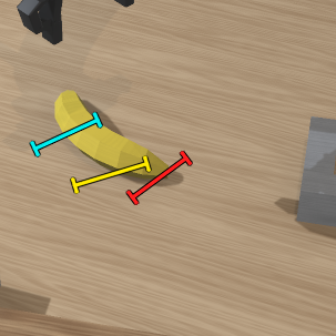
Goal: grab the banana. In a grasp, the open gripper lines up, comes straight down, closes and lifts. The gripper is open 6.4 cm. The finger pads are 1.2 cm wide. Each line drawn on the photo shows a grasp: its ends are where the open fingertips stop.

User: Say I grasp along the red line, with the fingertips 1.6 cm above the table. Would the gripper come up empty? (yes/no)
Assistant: yes
